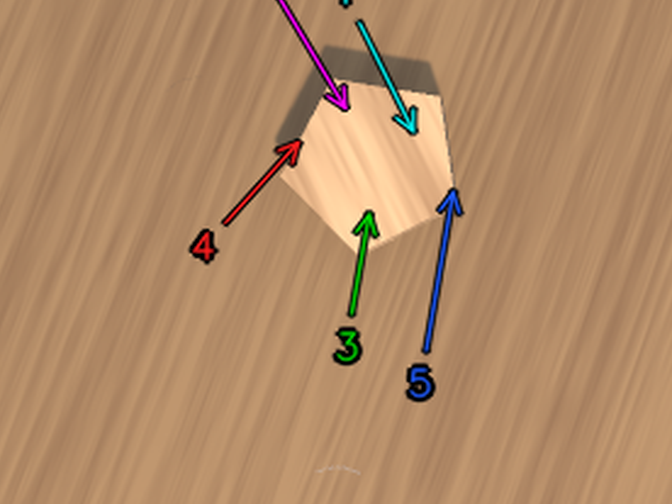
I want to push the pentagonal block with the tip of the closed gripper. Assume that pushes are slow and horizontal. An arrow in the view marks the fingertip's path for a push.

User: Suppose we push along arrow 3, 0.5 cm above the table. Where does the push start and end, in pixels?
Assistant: From (351, 314) to (369, 214)

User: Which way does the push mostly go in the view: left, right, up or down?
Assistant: up

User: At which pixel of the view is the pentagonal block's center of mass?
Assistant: (376, 163)

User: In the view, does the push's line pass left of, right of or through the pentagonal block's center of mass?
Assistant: Through it

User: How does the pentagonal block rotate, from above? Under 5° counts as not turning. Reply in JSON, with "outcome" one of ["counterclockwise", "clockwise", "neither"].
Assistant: {"outcome": "neither"}
